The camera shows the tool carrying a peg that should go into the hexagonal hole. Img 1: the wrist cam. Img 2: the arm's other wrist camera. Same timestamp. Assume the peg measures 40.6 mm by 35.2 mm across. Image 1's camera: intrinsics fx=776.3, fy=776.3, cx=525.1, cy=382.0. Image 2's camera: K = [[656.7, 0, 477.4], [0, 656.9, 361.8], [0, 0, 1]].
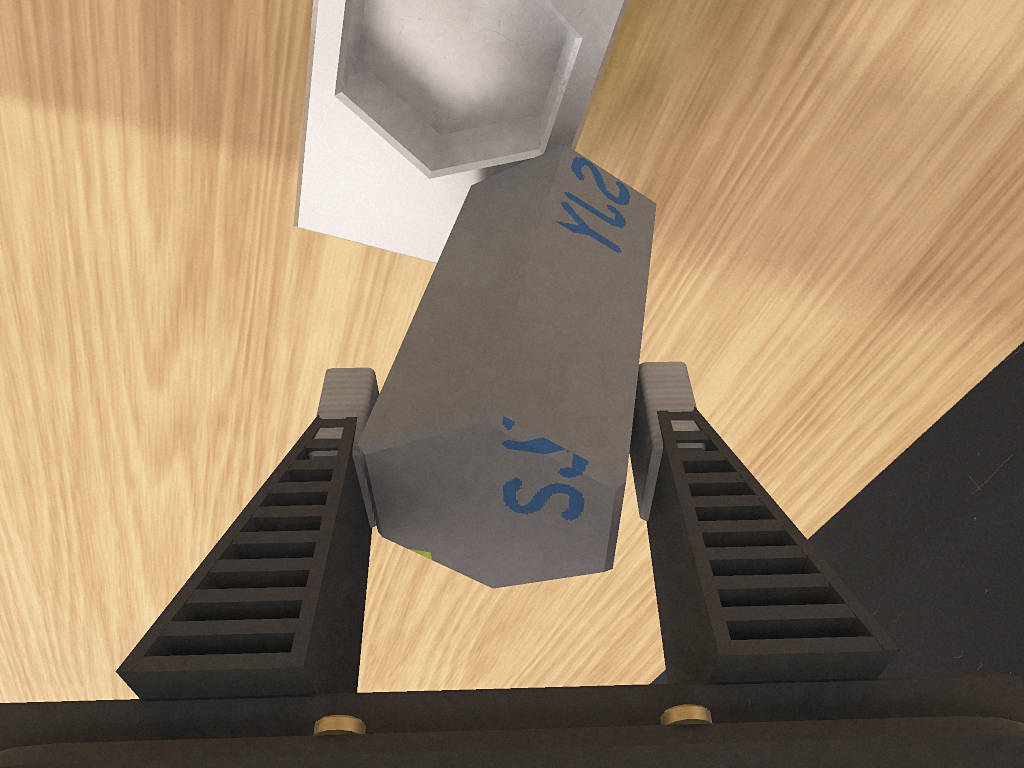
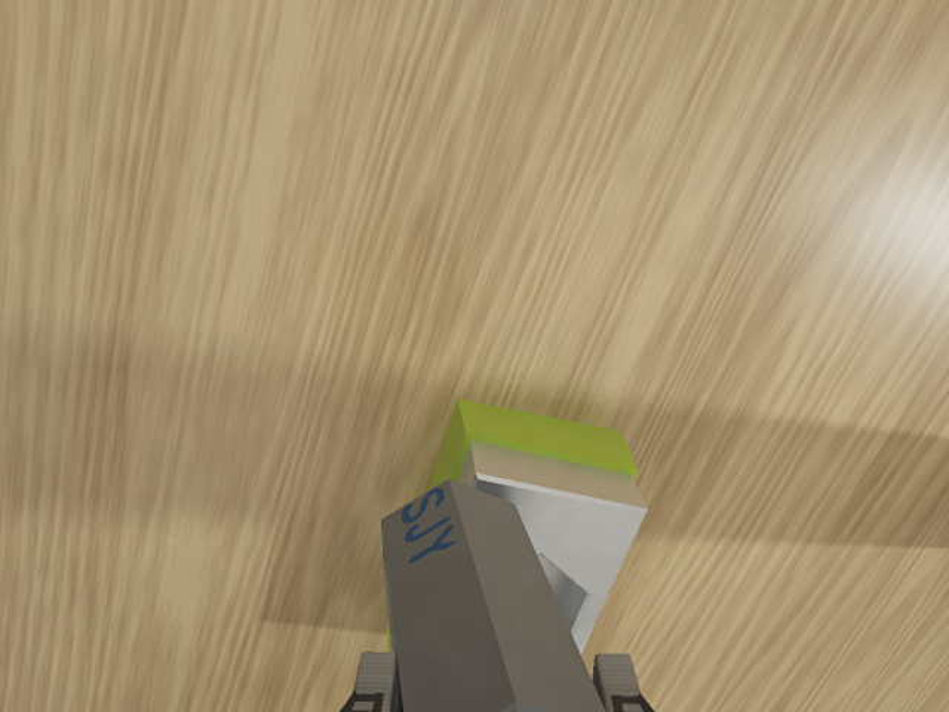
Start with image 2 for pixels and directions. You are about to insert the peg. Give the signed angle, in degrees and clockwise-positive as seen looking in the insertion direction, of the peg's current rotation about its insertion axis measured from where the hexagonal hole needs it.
-15.9°
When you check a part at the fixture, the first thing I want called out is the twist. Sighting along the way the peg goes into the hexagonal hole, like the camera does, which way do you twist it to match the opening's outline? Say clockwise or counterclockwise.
clockwise
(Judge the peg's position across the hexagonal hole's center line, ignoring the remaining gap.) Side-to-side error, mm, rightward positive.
-16.3 mm
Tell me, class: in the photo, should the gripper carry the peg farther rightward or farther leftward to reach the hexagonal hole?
It should carry it farther rightward.
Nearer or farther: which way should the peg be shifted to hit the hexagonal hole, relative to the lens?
Farther
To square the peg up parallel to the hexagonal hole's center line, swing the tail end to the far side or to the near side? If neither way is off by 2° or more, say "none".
none
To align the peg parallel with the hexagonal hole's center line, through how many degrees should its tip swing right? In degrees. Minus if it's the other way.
7.4
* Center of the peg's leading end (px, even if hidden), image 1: [561, 236]
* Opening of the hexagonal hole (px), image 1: [454, 68]
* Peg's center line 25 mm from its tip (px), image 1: [540, 315]
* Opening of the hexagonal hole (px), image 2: [516, 613]
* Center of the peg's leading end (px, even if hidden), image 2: [448, 540]
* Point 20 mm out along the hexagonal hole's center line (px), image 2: [526, 669]
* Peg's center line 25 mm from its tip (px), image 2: [466, 608]
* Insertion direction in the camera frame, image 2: [-0.08, -0.39, 0.92]
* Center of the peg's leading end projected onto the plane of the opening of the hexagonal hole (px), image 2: [448, 529]
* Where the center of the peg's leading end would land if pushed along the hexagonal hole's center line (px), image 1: [561, 223]
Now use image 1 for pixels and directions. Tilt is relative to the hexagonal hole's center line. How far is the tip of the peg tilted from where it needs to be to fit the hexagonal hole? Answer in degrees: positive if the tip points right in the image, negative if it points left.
+7.5°
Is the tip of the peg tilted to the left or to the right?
The tip is tilted to the right.
